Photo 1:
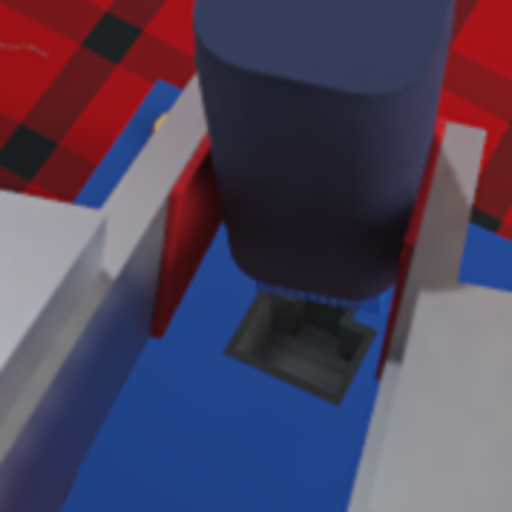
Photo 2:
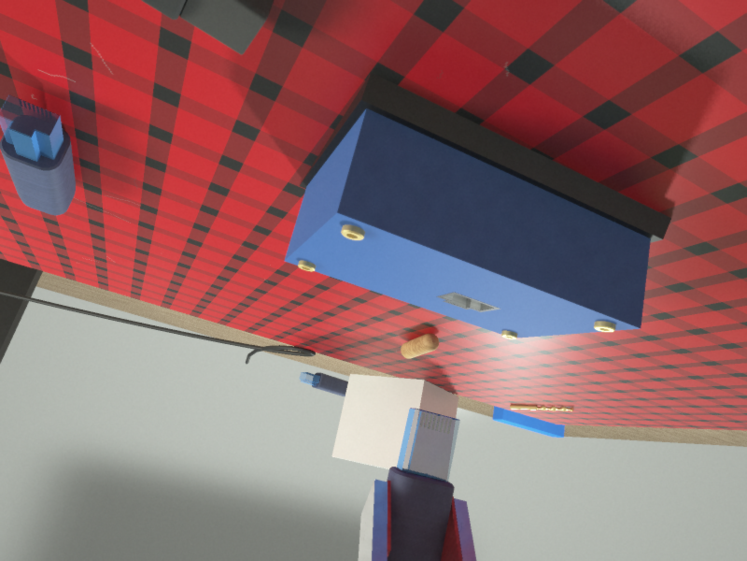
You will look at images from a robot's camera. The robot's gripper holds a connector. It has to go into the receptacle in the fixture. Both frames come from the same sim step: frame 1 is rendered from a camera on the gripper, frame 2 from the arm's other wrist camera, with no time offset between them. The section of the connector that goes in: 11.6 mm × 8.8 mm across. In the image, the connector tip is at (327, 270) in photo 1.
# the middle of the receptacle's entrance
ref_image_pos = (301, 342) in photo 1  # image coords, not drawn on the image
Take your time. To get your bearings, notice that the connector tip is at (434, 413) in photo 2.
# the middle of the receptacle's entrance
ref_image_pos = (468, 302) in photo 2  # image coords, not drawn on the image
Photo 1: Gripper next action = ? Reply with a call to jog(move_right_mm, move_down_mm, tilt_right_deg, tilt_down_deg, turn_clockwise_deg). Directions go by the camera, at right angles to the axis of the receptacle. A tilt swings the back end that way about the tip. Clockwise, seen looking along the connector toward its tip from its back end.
jog(-3.0, -1.1, 0, 0, 14)
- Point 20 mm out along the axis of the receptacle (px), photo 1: (298, 289)
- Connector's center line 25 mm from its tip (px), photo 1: (328, 170)
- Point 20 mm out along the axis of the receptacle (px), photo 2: (453, 376)
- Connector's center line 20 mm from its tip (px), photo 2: (417, 496)
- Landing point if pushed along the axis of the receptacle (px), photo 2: (458, 299)
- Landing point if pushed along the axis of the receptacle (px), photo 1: (326, 353)
